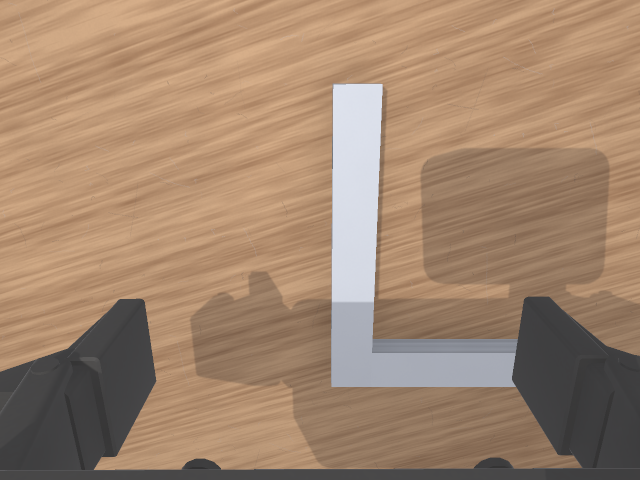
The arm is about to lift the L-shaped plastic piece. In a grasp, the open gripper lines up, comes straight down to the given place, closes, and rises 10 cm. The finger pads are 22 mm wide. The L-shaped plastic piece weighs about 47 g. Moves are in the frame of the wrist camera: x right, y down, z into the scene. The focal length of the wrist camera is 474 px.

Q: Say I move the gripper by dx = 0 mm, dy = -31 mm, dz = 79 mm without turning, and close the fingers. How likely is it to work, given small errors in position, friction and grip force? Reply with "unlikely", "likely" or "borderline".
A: borderline

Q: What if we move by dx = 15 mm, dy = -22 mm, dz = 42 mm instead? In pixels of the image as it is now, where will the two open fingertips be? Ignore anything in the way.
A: [240, 250] and [510, 248]

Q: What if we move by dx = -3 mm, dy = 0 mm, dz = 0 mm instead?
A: [140, 341] and [505, 339]
